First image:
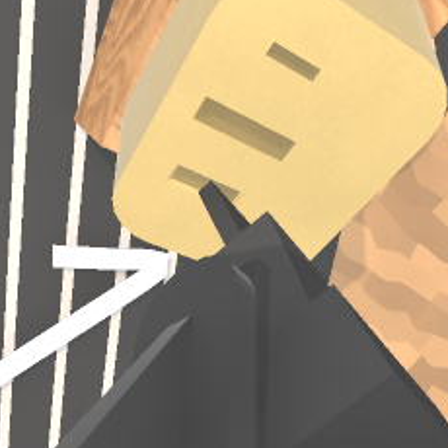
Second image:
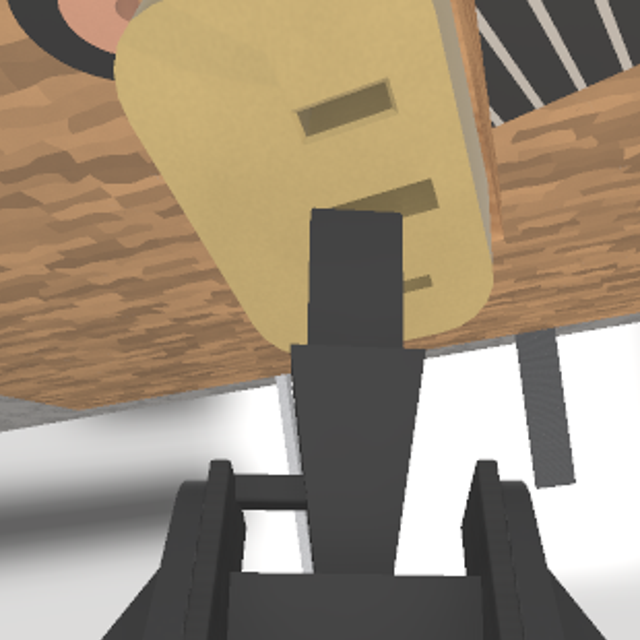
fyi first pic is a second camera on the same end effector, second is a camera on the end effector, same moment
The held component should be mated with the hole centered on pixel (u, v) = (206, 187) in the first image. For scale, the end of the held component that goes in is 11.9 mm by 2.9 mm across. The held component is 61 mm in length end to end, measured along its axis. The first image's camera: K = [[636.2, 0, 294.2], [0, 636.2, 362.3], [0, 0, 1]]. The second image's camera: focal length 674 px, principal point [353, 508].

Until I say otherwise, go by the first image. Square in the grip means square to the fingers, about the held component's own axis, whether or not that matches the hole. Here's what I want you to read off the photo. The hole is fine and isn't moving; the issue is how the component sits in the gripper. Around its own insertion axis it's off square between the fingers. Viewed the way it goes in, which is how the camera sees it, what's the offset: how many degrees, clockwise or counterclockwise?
4 degrees clockwise
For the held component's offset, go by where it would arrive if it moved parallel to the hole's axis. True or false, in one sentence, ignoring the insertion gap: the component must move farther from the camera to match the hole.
True, it must move farther from the camera.
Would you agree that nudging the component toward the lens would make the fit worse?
Yes
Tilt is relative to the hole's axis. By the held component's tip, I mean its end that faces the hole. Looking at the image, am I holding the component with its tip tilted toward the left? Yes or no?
Yes
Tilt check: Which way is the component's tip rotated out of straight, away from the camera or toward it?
The tip is rotated 17° away from the camera.
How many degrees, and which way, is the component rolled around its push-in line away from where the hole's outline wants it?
25° clockwise.
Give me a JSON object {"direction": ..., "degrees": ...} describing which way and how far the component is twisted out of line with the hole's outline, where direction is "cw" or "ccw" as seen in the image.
{"direction": "cw", "degrees": 25}
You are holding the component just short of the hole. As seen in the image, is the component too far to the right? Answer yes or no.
Yes
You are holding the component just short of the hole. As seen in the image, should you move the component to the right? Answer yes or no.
No
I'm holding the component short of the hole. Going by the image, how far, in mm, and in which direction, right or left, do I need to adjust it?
3.5 mm, left
